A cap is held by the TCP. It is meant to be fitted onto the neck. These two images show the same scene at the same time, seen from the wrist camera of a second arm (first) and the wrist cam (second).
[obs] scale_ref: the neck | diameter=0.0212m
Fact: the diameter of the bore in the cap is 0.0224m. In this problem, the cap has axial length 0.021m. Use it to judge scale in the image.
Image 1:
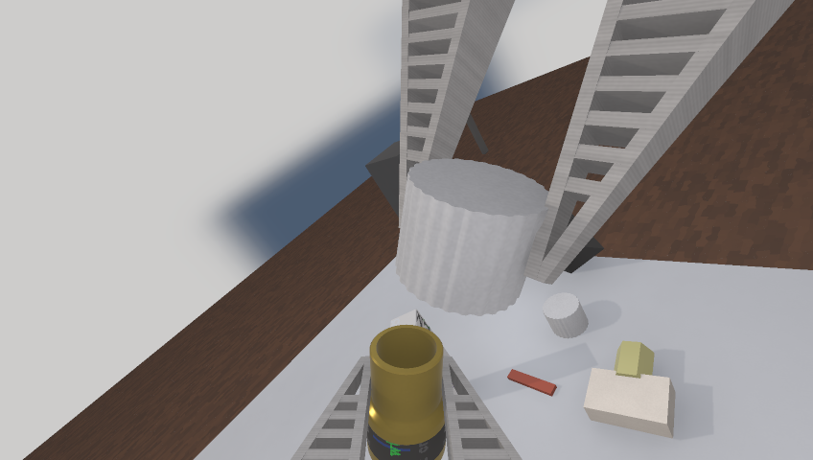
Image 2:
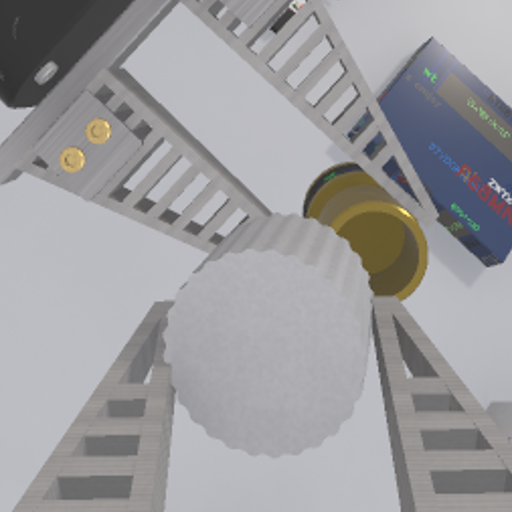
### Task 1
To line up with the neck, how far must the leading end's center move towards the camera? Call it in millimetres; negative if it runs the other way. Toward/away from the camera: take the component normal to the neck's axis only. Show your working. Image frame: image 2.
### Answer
Image 2: leading end at (286, 299), neck at (375, 255)
Image 1: leading end at (457, 272), neck at (406, 346)
Let g be the gap along the axis, d the offset away from image 2's camera, and s the offset to the right in image 2
s ≈ -17.0 mm
In image 2 it looks 0.0 mm out along the axis: 0.3 g + 0.94 d + 0.17 s = 0.0
In image 1 it looks 15.3 mm out along the axis: 0.77 g + 0.55 d + 0.33 s = 15.3
Solving: g = 32.3 mm, d = -7.2 mm
=> -7.2
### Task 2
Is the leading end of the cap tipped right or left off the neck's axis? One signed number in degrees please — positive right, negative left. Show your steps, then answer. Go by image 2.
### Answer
Leading end at (286, 299)
20 mm back along its center line: (263, 350)
If it were straight, that would be at (290, 350)
The difference has a component of 26.5 px left
At about 7.61 px/mm, that's 26.5 / 7.61 = 3.5 mm
Its tail end leans asin(3.5 / 20) = 10° that way, so its leading end points right
=> 10
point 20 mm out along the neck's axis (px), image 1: (406, 285)
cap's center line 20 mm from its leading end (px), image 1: (478, 186)
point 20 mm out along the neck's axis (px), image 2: (391, 287)
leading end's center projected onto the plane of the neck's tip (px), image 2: (282, 245)
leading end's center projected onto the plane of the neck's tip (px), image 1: (450, 386)
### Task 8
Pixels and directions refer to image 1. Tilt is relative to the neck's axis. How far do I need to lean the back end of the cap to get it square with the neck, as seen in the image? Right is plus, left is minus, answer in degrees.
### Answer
-8°
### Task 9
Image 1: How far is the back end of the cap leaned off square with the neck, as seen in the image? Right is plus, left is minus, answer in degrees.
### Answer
8°
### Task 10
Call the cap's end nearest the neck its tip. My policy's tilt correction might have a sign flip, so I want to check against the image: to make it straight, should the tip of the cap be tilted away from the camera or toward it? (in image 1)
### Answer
The tip should be tilted toward the camera.
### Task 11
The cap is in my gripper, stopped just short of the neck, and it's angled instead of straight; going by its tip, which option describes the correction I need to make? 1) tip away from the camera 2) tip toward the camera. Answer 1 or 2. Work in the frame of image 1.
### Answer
2
